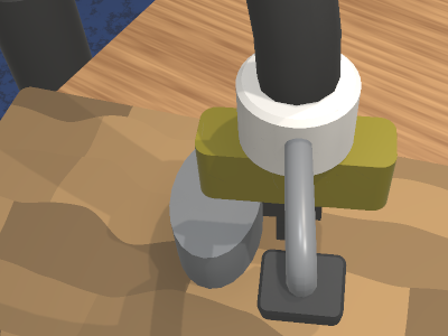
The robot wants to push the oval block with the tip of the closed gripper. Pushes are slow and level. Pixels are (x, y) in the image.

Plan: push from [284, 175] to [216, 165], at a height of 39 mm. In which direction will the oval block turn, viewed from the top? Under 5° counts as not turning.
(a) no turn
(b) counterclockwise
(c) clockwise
b

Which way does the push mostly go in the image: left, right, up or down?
left
